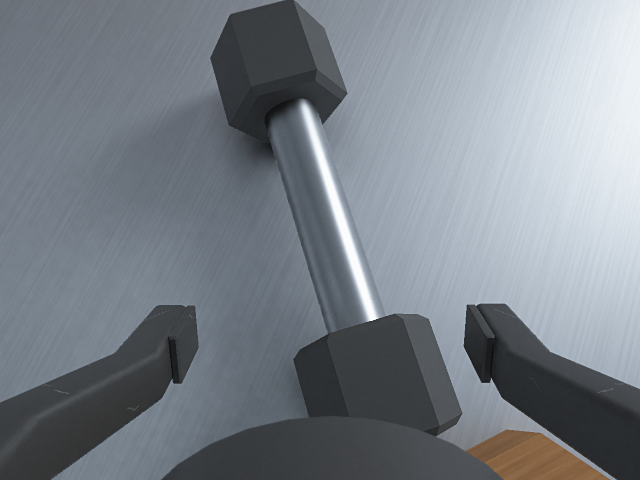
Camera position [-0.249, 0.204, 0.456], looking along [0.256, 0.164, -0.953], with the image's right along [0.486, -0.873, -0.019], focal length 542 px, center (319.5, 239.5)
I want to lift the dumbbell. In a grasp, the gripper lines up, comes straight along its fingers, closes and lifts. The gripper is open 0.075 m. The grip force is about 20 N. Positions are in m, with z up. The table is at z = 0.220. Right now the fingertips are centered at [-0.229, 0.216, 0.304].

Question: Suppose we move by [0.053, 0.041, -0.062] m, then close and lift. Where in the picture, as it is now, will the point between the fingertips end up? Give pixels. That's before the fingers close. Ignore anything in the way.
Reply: [306, 193]

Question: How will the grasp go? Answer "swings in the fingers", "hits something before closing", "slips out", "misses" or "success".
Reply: swings in the fingers

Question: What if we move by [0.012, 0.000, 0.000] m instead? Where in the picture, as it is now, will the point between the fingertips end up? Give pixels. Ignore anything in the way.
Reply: [350, 289]

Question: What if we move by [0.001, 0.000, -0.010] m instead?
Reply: [331, 328]

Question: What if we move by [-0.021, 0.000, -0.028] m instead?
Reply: [298, 396]

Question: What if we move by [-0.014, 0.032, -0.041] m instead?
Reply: [233, 333]

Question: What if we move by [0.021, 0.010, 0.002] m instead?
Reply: [334, 245]

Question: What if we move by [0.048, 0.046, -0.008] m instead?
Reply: [276, 135]

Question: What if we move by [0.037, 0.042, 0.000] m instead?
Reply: [271, 156]
